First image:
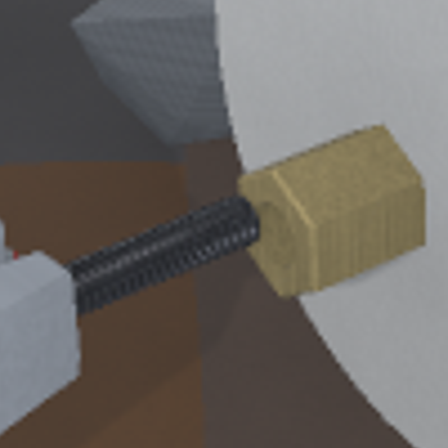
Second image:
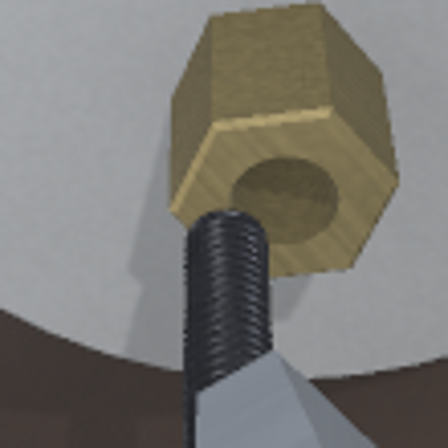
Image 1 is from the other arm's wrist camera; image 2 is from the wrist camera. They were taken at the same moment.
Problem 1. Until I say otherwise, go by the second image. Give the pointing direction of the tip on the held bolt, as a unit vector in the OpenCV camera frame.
[0.00, -0.40, 0.92]
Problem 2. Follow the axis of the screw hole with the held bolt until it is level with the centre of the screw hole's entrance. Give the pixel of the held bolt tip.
(226, 238)
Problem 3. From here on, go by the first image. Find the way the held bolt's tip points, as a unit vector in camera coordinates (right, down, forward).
[0.73, -0.26, 0.63]
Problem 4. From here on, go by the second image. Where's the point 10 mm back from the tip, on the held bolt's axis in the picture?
(228, 349)
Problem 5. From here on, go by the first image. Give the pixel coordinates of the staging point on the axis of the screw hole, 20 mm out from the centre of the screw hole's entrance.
(83, 316)
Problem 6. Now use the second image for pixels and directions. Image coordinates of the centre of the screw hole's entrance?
(284, 201)
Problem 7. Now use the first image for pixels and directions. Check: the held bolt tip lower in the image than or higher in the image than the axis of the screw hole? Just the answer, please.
Higher
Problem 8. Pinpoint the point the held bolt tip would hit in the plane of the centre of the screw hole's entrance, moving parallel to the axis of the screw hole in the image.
(247, 217)
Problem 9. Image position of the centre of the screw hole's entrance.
(275, 235)
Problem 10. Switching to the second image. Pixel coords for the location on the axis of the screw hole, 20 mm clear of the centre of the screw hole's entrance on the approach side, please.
(299, 434)
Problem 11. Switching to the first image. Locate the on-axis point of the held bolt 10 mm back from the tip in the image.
(153, 256)
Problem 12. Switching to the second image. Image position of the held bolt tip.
(226, 240)
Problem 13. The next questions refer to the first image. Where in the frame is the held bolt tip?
(246, 218)
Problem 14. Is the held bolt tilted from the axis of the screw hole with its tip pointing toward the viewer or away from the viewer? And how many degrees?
0°
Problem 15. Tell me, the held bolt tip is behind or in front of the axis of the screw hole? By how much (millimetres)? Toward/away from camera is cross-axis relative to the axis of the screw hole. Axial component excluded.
3.5 mm behind
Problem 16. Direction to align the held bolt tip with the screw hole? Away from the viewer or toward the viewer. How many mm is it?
3.5 mm toward
